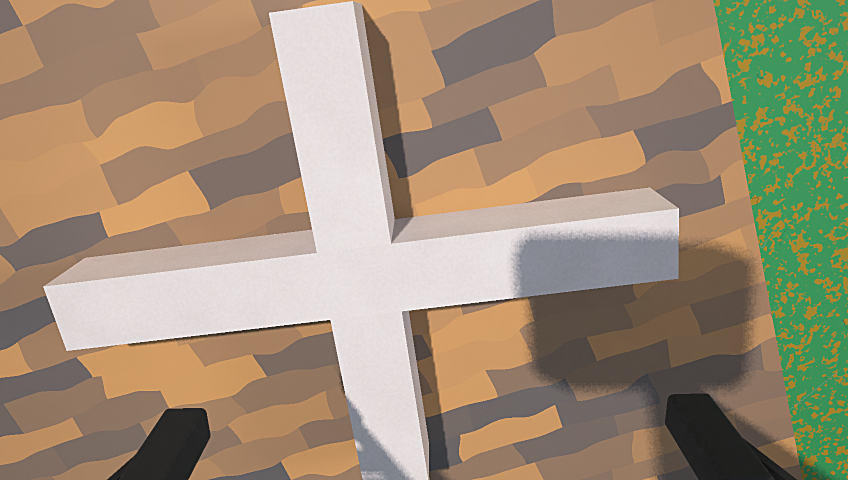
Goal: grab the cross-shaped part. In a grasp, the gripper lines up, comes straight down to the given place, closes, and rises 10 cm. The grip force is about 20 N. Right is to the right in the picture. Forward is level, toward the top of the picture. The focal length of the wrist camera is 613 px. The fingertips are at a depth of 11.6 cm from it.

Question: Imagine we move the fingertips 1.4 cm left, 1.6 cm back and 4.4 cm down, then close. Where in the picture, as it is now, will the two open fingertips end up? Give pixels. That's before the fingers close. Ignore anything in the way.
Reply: [219, 369] and [542, 360]

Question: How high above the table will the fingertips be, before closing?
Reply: 2.6 cm

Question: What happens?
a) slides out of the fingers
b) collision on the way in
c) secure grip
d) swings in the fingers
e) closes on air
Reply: e
